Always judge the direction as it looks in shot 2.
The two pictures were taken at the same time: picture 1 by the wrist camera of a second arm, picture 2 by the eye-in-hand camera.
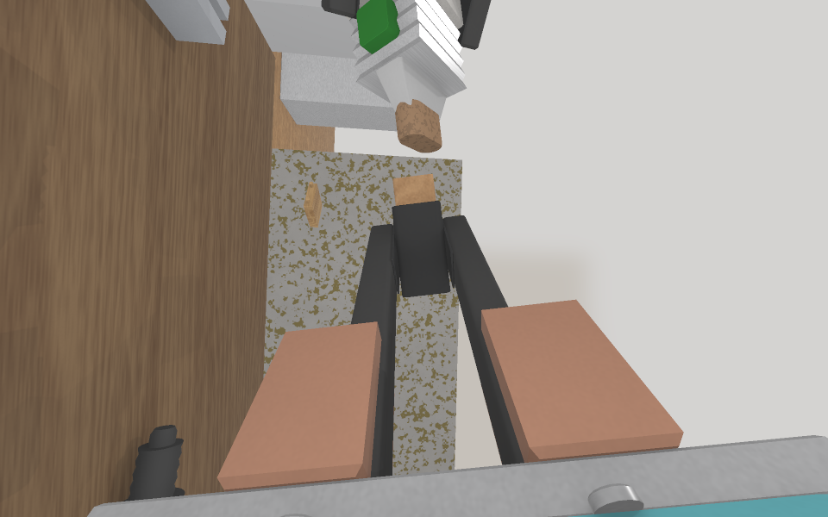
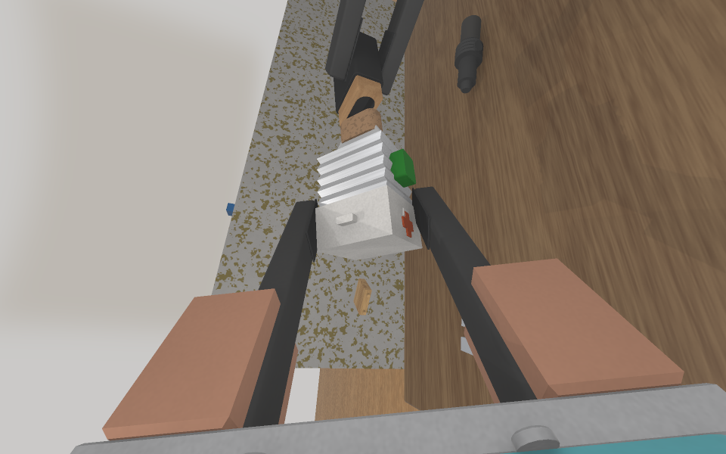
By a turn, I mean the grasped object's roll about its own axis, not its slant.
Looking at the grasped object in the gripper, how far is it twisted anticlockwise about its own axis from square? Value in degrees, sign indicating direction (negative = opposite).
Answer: 28
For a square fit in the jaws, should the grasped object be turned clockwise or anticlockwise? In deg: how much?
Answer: 28° clockwise
